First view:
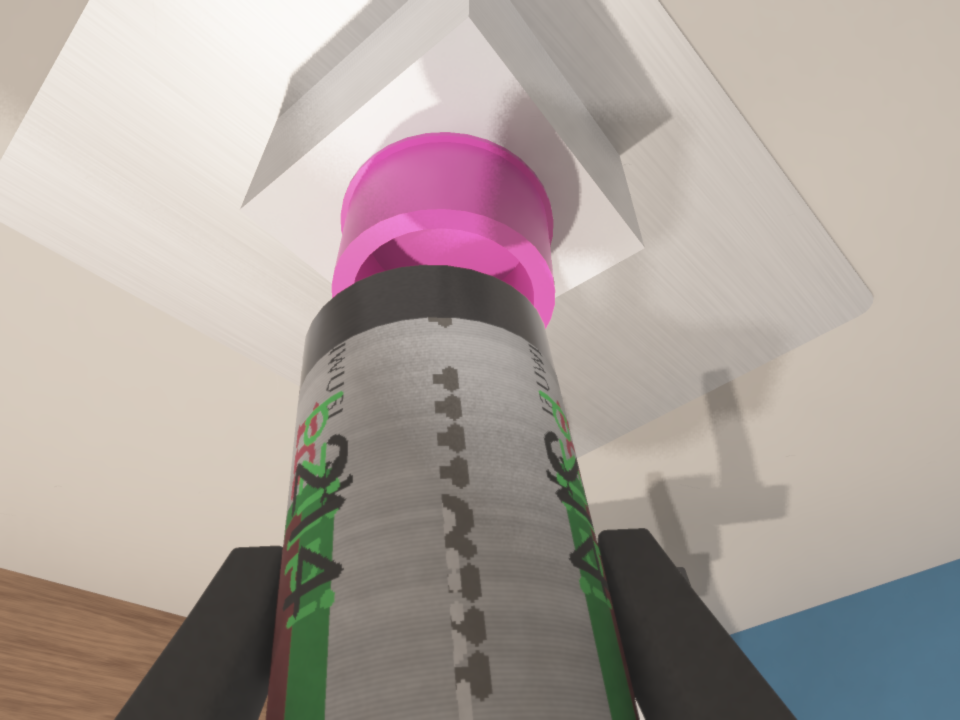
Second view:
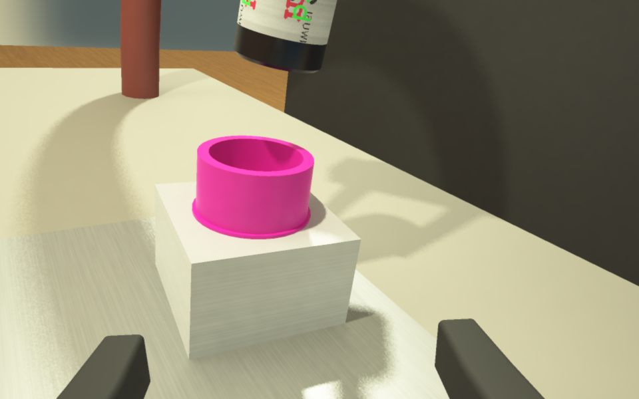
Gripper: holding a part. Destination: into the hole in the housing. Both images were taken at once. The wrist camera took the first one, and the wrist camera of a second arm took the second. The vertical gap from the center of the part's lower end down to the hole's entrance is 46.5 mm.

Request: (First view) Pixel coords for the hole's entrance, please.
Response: (443, 302)
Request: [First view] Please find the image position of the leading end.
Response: (427, 352)
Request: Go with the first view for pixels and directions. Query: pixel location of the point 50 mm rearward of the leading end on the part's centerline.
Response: (443, 580)
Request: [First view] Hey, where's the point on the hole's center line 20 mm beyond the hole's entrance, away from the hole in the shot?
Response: (441, 353)
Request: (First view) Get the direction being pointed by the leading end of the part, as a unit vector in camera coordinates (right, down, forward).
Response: [-0.10, -0.73, 0.67]
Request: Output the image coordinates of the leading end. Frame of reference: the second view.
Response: (277, 61)
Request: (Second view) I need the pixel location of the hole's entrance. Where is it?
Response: (256, 153)
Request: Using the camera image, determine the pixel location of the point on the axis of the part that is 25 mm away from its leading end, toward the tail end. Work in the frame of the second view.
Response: (286, 15)
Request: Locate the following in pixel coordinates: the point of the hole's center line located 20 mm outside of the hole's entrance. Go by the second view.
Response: (259, 118)
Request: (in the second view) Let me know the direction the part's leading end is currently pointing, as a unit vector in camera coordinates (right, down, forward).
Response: [-0.23, 0.88, 0.42]
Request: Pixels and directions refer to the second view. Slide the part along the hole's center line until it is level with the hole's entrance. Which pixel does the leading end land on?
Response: (270, 139)
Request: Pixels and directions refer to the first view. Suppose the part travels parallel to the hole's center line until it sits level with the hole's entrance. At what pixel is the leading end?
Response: (436, 220)
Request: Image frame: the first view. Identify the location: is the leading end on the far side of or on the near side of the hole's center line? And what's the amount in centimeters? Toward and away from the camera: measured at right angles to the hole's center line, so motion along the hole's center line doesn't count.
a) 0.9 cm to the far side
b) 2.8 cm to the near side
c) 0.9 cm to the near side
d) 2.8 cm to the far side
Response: b
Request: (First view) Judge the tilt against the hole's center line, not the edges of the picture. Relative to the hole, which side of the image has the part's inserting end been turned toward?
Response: Left
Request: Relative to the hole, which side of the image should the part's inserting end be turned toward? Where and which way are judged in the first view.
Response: Right
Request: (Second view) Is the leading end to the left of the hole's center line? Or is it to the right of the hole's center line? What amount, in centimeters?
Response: Right, 0.7 cm
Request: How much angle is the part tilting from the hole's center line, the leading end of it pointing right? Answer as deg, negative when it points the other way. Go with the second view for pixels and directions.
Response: -6
